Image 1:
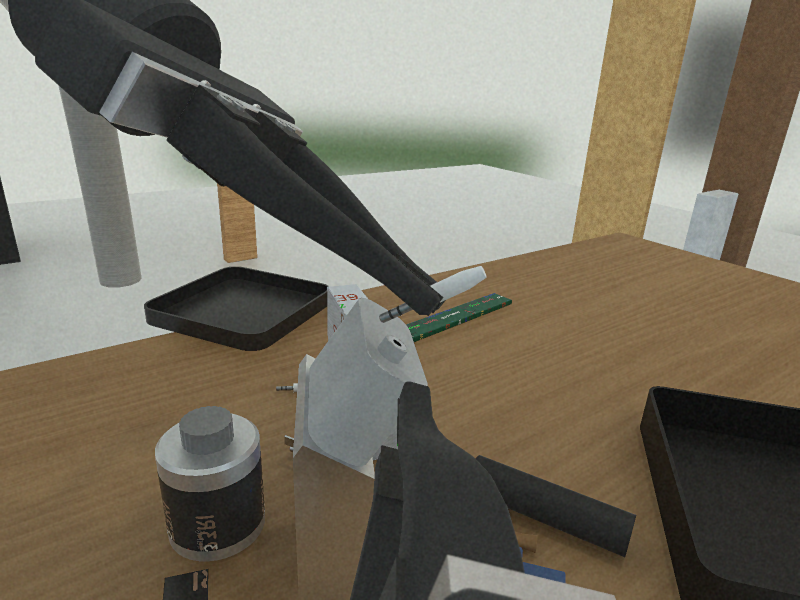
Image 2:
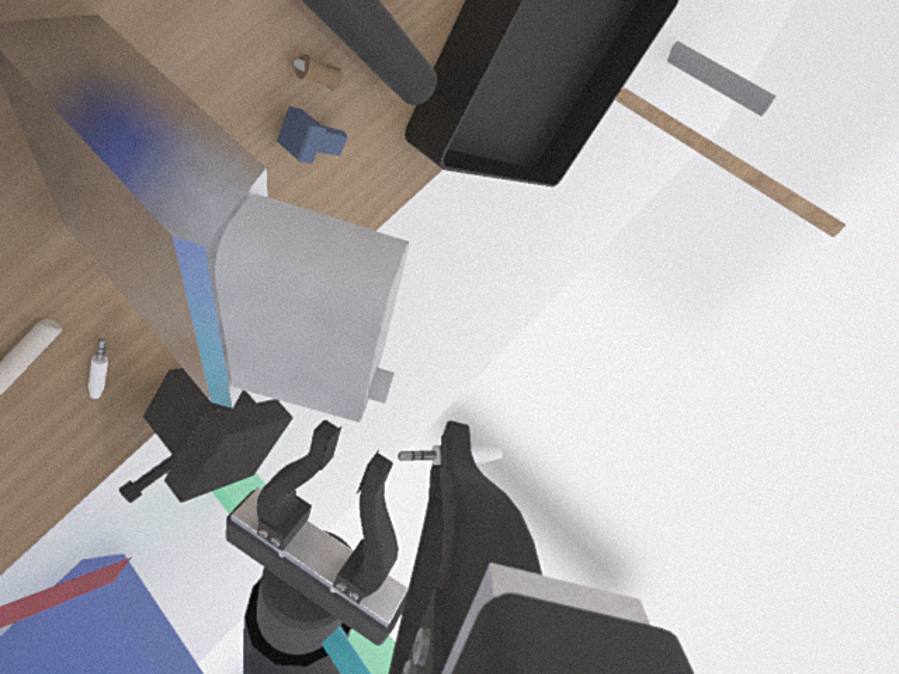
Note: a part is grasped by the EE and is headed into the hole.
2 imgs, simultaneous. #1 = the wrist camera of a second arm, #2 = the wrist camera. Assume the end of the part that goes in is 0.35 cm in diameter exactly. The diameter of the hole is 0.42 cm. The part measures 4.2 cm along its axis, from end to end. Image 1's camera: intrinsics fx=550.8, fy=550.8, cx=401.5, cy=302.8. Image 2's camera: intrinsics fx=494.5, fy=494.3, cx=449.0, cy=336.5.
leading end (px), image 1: (380, 319)
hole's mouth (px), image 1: (397, 343)
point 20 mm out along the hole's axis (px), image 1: (426, 304)
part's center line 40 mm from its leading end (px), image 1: (479, 273)
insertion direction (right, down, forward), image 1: [-0.58, 0.78, 0.25]
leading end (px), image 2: (399, 456)
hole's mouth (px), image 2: (389, 387)
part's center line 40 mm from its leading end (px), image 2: (495, 452)
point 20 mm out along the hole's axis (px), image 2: (446, 404)
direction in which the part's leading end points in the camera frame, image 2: [-0.86, -0.08, -0.50]
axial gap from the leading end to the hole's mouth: 9.6 mm
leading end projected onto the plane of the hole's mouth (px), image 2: (371, 448)
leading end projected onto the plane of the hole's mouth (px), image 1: (366, 339)
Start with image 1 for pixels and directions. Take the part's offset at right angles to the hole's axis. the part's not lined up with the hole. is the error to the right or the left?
to the left
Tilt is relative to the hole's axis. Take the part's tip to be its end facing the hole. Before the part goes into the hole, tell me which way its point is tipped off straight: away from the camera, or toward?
Away
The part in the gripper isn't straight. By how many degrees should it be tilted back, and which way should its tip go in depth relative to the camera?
3°, tip toward the camera
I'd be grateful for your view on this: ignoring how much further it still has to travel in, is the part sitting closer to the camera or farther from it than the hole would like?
closer
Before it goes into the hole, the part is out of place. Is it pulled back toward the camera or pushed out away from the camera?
Pulled back
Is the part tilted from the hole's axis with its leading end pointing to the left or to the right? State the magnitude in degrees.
left, 27°
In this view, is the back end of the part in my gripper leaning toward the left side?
No
